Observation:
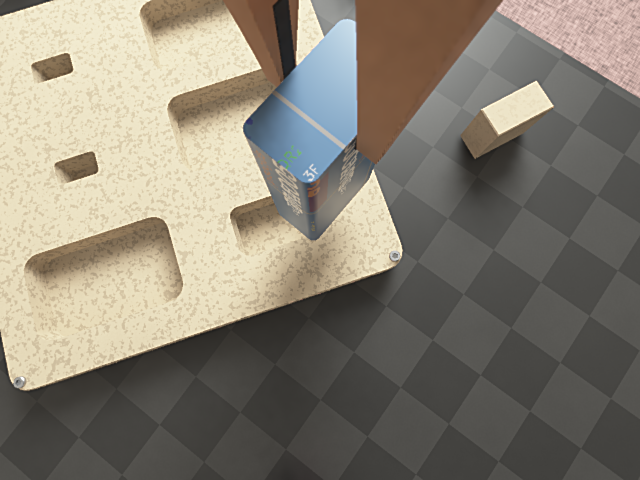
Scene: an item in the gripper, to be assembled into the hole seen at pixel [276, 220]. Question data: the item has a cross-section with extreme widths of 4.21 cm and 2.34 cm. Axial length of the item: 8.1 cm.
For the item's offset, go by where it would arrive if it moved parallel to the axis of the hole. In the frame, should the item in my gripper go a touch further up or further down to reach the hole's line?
down
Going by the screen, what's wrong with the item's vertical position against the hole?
It's high
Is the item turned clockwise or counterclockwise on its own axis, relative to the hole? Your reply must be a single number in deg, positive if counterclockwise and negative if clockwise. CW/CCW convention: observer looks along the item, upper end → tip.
31.4
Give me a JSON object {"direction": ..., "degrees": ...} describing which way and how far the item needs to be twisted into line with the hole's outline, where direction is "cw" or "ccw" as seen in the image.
{"direction": "cw", "degrees": 31.4}
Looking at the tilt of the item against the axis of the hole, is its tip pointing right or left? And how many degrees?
Left, 1.0°
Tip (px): (324, 192)
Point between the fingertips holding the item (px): (325, 117)
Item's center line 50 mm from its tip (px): (326, 148)
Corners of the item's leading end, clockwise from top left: (334, 144), (372, 175), (314, 243), (275, 211)
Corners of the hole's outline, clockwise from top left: (227, 209), (309, 182), (326, 230), (242, 258)
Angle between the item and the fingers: 0.0°
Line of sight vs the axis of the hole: 14.0°
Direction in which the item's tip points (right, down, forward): [0.00, 0.17, 0.98]
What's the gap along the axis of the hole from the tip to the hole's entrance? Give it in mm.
Can't tell exactly when looking along the axis: roughly 22 to 43 mm. A look from the side would settle it.
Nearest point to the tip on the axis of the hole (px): (269, 208)
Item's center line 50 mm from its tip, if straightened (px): (323, 151)
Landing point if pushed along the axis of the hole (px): (324, 206)
